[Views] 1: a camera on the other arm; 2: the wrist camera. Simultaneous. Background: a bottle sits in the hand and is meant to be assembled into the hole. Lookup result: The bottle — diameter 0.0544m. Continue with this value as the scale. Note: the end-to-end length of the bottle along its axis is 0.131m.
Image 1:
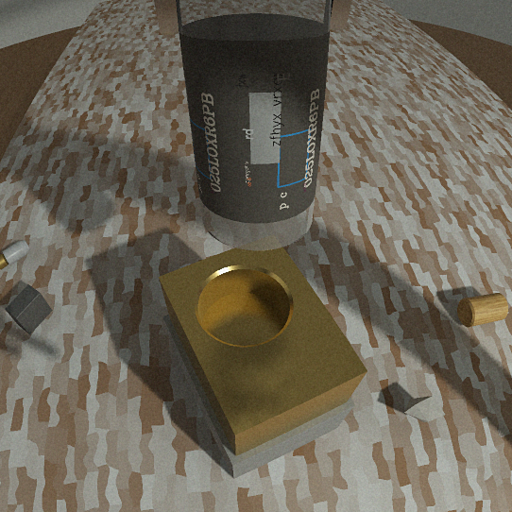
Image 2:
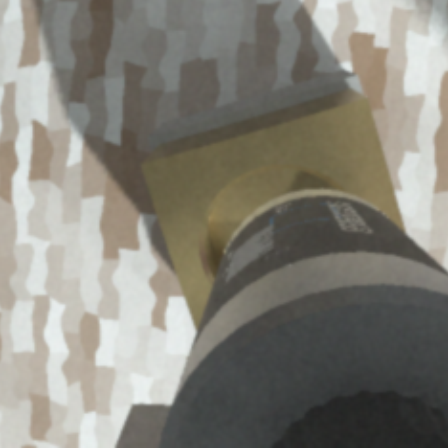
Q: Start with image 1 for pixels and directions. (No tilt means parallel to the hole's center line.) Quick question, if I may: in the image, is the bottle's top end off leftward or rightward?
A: It is off 2° leftward.

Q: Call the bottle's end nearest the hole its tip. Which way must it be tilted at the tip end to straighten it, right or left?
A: left

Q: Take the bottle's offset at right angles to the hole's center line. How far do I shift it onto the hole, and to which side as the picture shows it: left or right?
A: 6 mm to the left

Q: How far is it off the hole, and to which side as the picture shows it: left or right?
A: 6 mm to the right

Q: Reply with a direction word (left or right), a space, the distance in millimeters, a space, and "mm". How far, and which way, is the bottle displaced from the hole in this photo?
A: right 6 mm

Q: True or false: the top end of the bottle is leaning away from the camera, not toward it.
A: True

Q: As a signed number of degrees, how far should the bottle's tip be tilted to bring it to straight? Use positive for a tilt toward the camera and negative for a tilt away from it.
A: -5°

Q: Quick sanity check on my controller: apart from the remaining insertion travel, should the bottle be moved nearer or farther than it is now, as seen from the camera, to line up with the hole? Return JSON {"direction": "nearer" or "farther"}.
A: {"direction": "nearer"}

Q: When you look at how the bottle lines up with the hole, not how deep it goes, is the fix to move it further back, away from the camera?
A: No

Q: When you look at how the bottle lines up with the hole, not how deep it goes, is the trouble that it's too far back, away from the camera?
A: Yes
